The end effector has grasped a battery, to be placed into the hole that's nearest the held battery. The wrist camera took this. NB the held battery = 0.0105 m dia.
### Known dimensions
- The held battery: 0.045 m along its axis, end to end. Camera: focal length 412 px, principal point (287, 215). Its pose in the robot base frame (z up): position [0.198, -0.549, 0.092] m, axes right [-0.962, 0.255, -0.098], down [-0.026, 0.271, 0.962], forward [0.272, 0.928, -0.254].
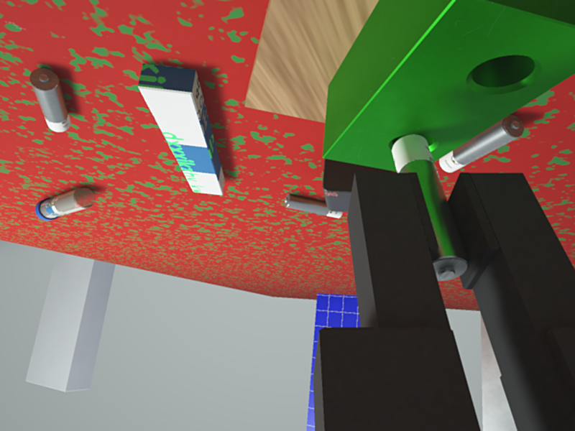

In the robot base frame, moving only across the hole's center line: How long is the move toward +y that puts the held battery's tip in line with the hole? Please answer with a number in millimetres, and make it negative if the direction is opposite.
3.2
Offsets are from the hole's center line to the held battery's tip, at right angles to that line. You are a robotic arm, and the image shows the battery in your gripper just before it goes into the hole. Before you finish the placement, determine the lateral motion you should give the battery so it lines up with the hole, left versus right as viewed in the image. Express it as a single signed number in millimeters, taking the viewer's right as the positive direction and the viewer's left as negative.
+1.0 mm
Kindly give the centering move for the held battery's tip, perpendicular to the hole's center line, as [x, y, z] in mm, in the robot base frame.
[-1.0, 3.2, 0.0]
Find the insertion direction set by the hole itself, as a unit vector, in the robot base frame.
[0.00, 0.00, -1.00]
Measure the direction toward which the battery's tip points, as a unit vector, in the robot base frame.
[0.20, 0.40, -0.90]
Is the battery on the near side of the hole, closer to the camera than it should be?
Yes
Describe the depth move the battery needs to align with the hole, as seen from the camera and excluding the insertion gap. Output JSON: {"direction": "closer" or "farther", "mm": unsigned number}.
{"direction": "farther", "mm": 3.2}
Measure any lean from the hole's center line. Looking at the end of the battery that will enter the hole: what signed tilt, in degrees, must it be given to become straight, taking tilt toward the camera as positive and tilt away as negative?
24°
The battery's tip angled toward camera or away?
away
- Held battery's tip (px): (409, 147)
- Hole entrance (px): (413, 145)
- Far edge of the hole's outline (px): (412, 153)
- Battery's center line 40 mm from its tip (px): (441, 256)
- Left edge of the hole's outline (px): (392, 145)
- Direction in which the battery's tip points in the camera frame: [0.00, -0.76, 0.65]
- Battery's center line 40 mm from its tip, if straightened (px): (406, 279)
